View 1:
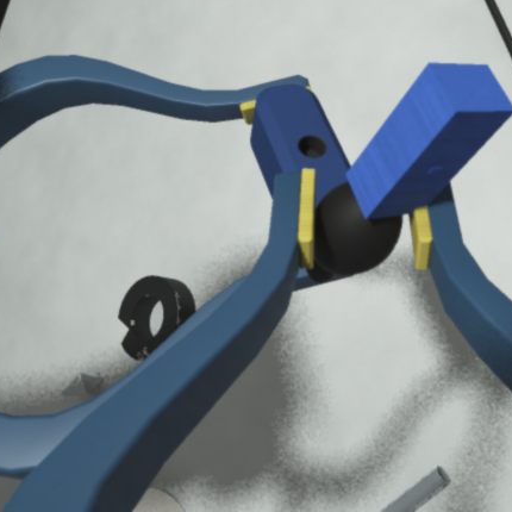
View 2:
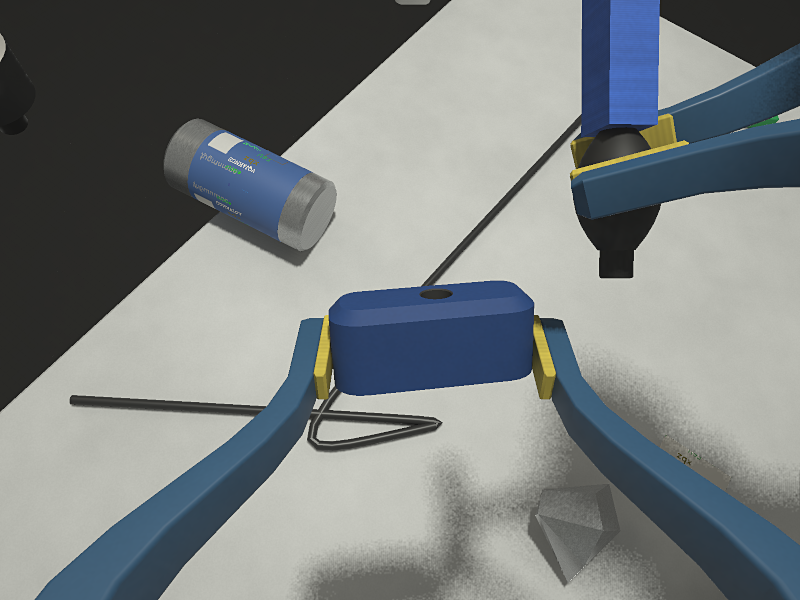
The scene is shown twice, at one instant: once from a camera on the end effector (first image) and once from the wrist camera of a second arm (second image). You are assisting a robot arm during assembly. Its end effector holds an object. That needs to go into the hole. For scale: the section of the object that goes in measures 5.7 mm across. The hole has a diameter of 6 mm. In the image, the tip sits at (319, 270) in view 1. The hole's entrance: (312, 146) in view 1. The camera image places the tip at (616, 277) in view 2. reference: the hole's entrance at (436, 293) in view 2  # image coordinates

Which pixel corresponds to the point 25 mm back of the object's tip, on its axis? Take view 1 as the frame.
(382, 195)
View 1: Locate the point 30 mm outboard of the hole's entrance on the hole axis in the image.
(338, 45)
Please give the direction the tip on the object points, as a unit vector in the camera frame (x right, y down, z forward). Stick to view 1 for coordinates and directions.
[-0.40, 0.59, 0.70]
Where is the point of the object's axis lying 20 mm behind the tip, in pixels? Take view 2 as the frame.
(617, 162)
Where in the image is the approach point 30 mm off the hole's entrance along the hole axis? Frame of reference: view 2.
(431, 129)
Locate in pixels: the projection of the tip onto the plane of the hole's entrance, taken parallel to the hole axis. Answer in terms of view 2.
(614, 298)
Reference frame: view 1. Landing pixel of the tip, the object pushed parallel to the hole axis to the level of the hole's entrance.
(315, 279)
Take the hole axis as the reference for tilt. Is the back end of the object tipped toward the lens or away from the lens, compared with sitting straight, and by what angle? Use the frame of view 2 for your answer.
Away from the lens, 14.2°
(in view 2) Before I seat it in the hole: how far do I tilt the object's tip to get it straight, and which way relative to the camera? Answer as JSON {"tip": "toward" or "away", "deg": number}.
{"tip": "away", "deg": 14.2}
